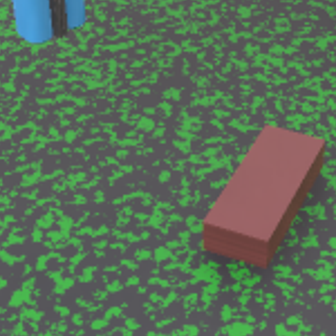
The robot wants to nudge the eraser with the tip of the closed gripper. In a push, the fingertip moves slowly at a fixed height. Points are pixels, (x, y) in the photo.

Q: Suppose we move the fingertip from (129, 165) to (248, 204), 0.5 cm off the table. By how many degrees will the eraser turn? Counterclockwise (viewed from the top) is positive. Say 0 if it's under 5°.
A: 12
